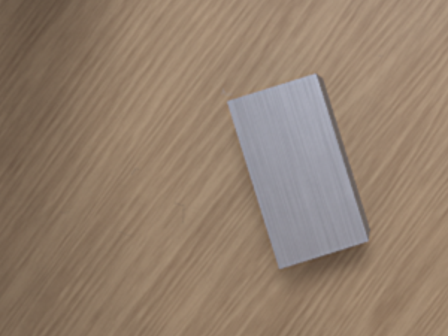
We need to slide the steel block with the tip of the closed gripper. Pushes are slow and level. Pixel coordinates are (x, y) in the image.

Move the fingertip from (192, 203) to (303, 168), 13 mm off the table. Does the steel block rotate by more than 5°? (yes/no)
no
